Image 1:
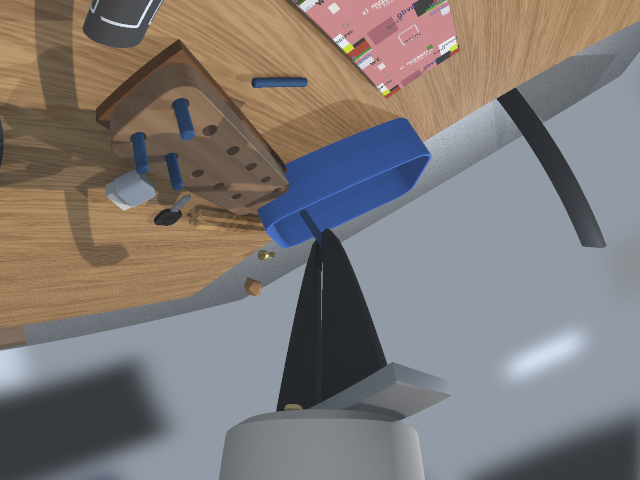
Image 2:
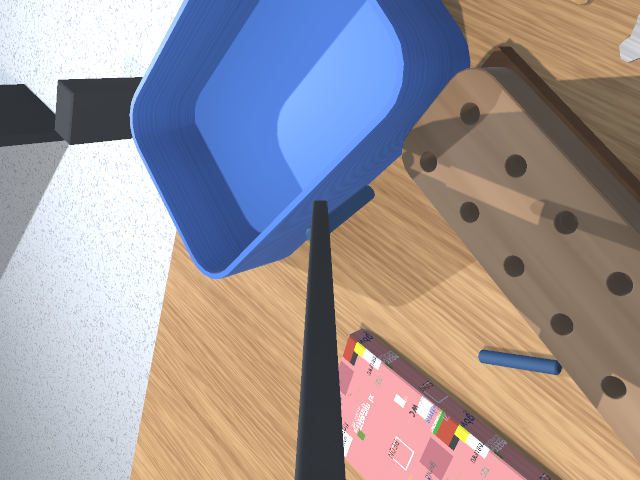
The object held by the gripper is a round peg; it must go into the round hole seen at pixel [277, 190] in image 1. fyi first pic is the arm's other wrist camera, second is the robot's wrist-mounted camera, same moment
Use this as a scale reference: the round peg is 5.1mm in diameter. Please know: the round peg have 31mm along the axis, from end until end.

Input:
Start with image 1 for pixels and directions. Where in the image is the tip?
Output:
x=302, y=211
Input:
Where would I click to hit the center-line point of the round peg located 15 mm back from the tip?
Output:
x=313, y=228
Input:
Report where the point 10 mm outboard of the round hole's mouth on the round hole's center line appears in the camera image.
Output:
x=282, y=202
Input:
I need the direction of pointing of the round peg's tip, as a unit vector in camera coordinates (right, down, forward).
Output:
[-0.48, -0.75, 0.45]
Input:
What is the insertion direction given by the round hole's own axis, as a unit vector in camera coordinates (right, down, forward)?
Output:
[-0.42, -0.88, 0.20]
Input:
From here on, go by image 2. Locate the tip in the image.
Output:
x=369, y=191
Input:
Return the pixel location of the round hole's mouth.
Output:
x=428, y=162
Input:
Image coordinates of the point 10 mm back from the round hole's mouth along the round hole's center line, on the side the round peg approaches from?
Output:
x=410, y=165
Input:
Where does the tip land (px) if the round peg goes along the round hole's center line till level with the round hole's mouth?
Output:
x=411, y=181
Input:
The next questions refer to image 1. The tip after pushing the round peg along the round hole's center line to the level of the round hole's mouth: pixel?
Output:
x=289, y=183
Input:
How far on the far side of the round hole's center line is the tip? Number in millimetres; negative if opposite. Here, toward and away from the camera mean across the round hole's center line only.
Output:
-1.5
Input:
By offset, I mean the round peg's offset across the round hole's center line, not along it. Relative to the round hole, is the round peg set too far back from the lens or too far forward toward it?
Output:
Too far forward toward the lens, 1.5 mm.
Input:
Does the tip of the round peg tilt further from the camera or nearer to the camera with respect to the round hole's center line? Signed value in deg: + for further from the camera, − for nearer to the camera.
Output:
16
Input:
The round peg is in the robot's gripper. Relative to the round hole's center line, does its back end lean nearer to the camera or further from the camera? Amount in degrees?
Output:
16 degrees nearer
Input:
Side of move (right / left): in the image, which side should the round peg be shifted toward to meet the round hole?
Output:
Left
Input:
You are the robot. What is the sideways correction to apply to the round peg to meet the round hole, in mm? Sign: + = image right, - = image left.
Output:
-9.7 mm
